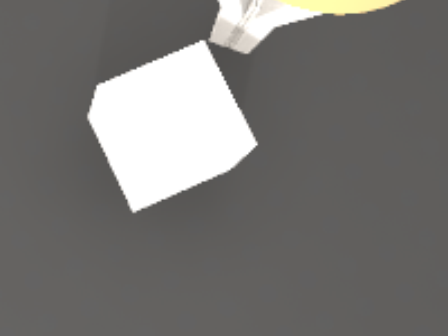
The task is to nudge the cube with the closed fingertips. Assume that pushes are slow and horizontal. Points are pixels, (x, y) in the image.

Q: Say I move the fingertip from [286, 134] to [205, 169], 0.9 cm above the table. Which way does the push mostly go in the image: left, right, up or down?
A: left

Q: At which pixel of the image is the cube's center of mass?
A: [166, 130]

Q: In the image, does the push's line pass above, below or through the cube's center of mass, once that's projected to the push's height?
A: Below it

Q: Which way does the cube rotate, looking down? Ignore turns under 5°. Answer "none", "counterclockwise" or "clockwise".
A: clockwise
